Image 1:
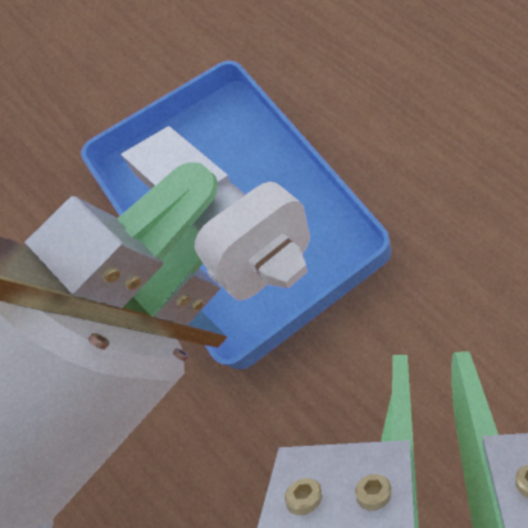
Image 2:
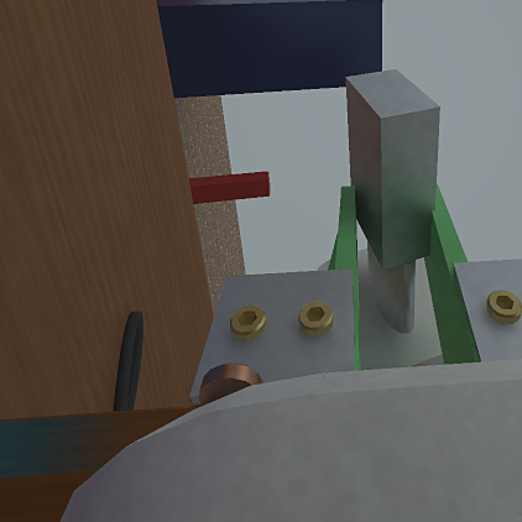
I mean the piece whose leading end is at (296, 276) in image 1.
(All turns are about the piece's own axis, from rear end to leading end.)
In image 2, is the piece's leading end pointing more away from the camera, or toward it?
Away
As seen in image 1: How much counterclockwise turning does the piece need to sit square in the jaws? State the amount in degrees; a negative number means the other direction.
17.6
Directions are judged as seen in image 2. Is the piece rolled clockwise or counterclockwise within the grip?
Counterclockwise
